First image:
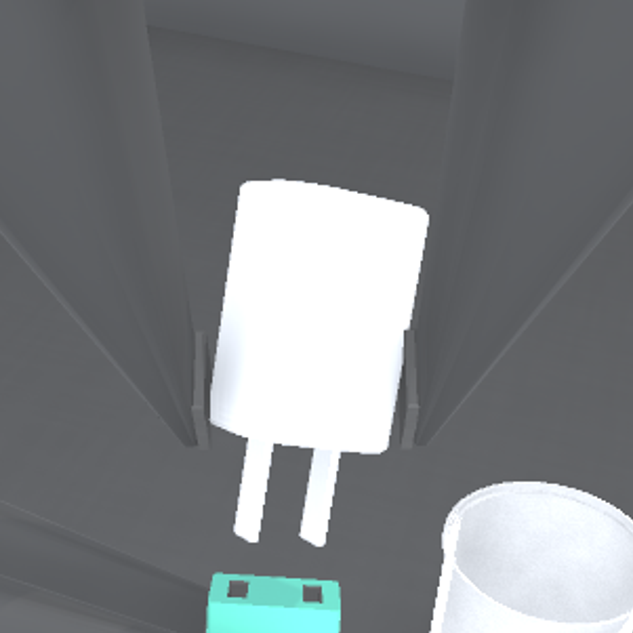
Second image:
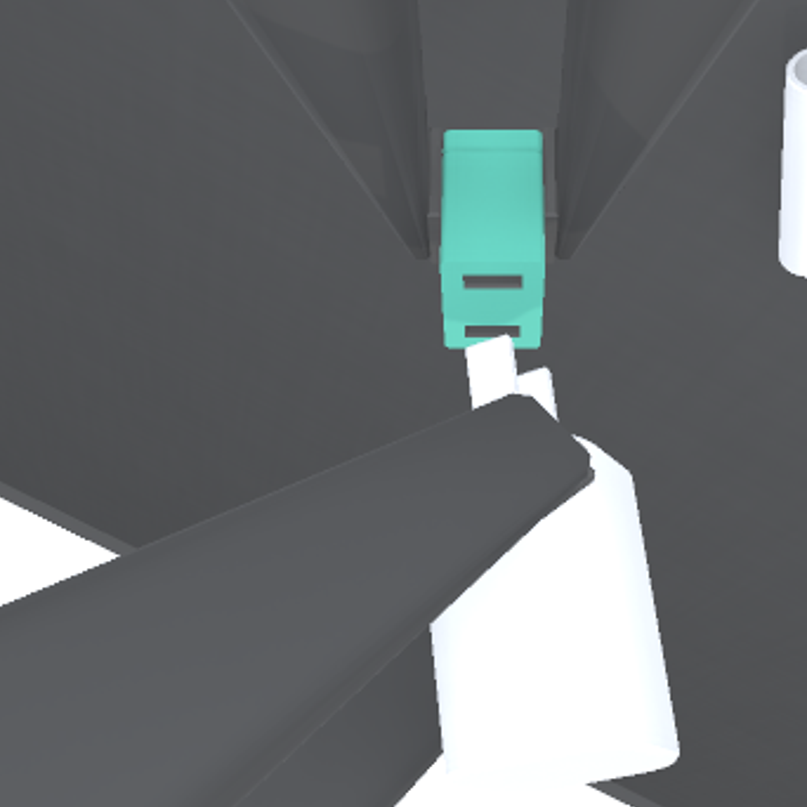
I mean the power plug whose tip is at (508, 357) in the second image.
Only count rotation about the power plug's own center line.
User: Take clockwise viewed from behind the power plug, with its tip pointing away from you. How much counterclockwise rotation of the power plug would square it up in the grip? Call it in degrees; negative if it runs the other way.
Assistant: -27.7
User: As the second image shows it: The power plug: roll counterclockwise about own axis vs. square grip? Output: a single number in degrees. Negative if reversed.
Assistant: 27.7
